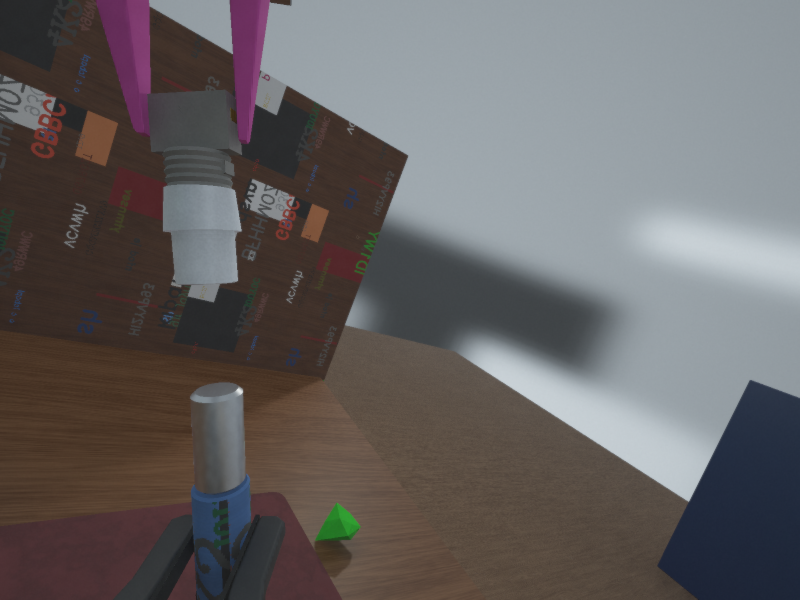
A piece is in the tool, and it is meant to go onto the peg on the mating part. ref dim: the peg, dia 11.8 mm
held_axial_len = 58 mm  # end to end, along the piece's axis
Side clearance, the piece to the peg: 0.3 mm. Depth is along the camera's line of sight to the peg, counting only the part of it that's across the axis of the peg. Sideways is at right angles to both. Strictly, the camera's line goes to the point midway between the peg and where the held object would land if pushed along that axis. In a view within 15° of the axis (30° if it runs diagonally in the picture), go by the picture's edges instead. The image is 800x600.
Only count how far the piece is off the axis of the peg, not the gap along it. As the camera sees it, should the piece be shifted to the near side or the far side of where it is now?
the near side
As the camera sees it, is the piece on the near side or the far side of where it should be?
the far side
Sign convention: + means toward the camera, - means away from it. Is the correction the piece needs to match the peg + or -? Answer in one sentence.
The correction is +.
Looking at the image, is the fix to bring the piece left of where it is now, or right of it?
The fix is to bring it right.
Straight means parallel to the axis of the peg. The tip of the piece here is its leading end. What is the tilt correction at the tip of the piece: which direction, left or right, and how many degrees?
Left, 2°
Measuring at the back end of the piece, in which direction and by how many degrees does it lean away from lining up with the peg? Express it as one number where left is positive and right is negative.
+2°
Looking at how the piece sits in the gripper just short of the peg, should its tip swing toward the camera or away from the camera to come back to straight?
Its tip should swing 2° away from the camera.
